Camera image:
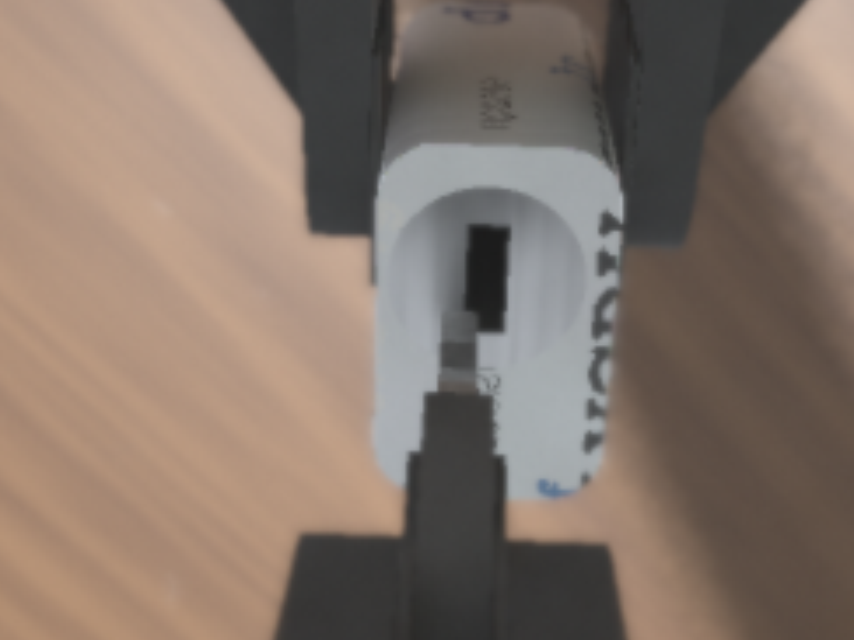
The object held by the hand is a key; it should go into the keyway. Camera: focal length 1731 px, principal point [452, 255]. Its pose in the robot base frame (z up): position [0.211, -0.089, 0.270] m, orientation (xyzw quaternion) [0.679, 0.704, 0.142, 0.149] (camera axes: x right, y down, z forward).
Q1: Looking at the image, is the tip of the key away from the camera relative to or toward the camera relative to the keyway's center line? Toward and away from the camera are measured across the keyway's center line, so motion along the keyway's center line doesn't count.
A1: away

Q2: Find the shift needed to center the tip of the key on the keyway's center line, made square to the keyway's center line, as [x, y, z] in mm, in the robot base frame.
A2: [-3.6, 1.8, 0.0]

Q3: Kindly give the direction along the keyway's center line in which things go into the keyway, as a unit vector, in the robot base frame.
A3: [-0.01, 0.00, -1.00]

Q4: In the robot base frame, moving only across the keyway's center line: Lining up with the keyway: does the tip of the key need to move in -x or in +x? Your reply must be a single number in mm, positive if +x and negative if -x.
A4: -4

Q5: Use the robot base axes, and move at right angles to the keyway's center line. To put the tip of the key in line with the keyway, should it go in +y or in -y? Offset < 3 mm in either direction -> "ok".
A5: ok

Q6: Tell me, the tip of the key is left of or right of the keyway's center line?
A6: left
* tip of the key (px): [459, 326]
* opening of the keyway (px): [486, 279]
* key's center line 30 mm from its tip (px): [451, 578]
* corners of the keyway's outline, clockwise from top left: [467, 223], [510, 225], [505, 333], [463, 332]
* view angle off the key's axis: 27 deg
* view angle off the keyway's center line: 25 deg
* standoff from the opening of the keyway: 0 mm
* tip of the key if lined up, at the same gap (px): [486, 280]
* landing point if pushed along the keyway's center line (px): [459, 325]
